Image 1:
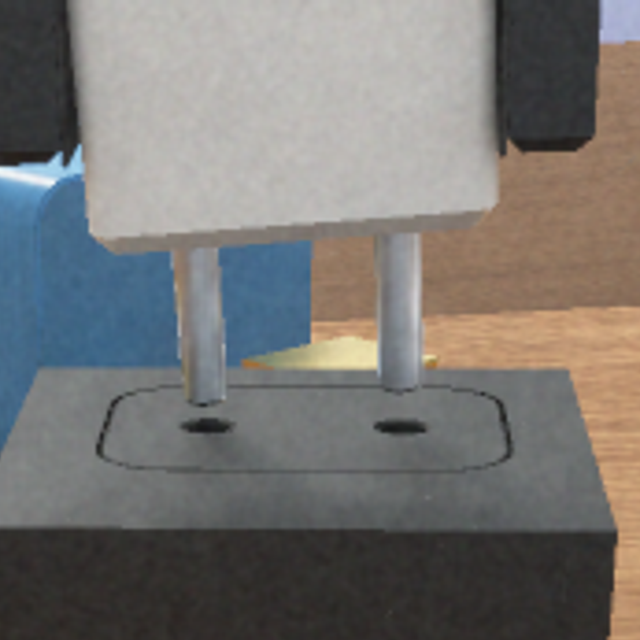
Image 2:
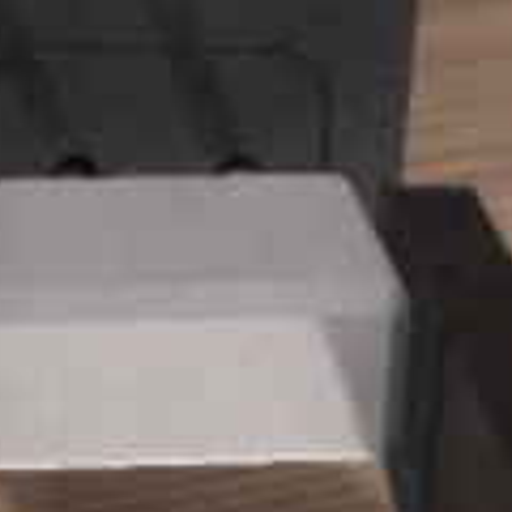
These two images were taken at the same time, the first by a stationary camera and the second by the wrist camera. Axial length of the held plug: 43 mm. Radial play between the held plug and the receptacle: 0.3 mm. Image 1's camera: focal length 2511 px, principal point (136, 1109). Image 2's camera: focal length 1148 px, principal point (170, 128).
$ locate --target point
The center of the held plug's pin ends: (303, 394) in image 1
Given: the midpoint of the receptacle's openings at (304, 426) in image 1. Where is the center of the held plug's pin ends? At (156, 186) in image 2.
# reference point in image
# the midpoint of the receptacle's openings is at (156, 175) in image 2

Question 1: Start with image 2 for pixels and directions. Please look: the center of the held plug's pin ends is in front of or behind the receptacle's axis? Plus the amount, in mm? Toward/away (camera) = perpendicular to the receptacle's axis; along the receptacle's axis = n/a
0 mm

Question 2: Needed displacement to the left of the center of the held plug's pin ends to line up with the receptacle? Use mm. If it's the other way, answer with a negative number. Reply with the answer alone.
0

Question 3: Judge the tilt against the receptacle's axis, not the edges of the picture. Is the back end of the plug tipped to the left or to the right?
right

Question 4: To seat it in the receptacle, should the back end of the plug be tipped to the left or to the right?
left

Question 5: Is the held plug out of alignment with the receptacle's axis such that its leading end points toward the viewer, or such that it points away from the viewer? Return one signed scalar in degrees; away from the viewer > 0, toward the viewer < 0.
+4

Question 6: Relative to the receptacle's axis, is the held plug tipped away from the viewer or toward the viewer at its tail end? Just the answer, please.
Toward
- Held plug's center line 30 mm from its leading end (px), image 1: (285, 67)
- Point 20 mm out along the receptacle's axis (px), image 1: (308, 213)
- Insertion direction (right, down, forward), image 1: [0.02, 0.87, 0.50]
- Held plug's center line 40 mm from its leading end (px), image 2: (175, 370)
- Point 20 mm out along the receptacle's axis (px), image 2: (149, 260)
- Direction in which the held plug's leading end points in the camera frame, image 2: [-0.05, -0.33, 0.94]
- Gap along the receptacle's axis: 3 mm
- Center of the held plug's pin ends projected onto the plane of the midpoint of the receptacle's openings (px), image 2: (157, 174)
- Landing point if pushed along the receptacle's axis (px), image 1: (302, 426)

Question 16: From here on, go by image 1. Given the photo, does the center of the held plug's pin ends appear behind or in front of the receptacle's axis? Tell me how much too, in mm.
0 mm

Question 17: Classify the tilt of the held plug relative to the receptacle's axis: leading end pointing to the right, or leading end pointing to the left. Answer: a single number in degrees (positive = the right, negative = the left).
+4

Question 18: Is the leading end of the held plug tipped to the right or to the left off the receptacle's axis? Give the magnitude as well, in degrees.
Right, 4°
